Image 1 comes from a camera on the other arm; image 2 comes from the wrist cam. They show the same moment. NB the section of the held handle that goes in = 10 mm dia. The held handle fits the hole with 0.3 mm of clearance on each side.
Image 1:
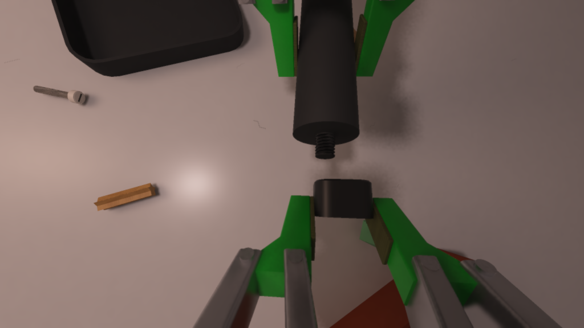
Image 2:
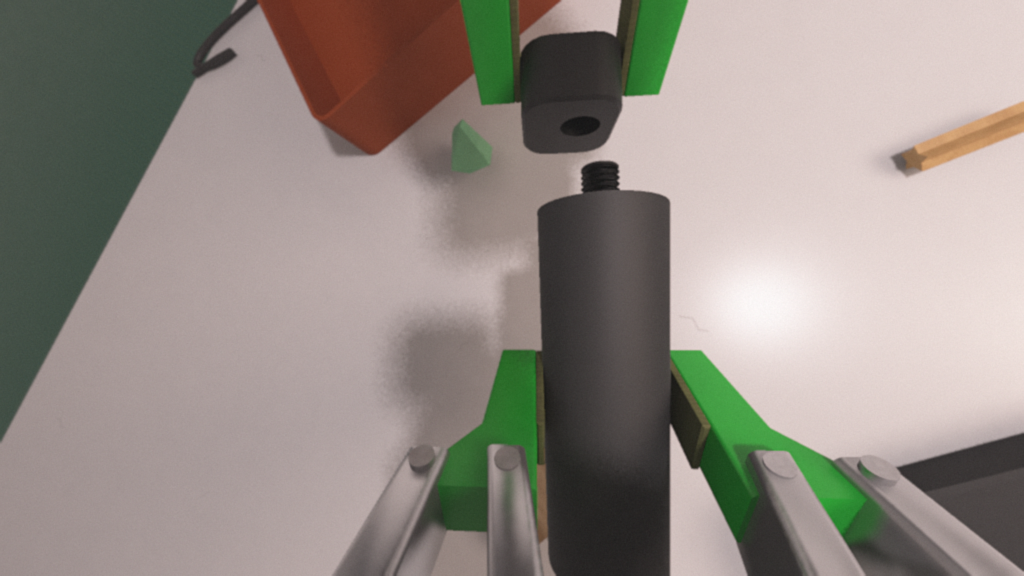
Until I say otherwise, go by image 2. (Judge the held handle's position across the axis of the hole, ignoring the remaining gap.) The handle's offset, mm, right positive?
5 mm

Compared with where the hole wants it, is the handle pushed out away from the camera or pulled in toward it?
Pulled in
